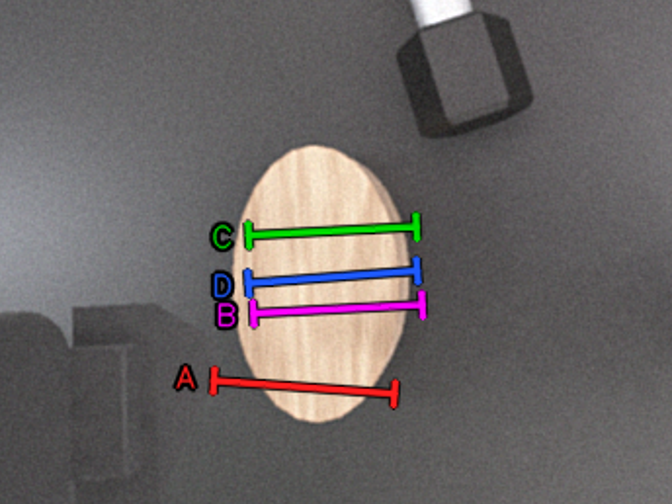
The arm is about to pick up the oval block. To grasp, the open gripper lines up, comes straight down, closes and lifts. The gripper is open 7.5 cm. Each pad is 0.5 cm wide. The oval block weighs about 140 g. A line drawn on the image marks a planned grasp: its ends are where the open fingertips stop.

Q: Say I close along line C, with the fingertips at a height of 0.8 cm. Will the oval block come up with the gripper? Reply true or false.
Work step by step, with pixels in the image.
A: Open fingertips: [248, 235] and [416, 226]
Way in: clear.
The fingers overlap it by 3.5 cm from their tips.
Width at the pads: 6.4 cm
Once gripped, the pads press on it about 5° from head-on.
Weight: about 140 g
Center of mass: [327, 278], 2.0 cm horizontally from the middle of where it's gripped
The pads can hold that.
Answer: true
